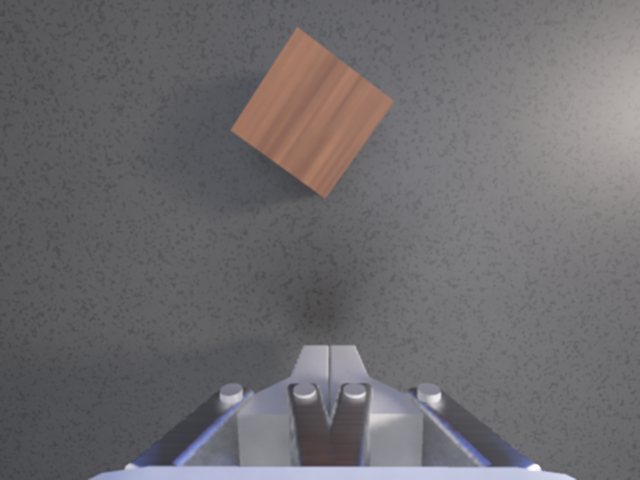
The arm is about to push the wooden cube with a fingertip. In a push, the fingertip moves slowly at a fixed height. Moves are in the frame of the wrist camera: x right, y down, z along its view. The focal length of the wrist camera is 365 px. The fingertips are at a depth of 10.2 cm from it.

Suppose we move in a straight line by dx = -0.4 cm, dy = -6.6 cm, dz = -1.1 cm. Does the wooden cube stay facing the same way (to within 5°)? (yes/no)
no

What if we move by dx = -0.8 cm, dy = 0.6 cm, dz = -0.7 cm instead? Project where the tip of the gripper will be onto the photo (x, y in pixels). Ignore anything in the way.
[298, 406]

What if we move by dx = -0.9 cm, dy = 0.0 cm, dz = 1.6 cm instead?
[300, 355]

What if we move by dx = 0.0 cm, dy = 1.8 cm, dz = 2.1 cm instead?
[327, 403]

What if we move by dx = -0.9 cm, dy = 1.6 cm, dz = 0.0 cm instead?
[298, 431]
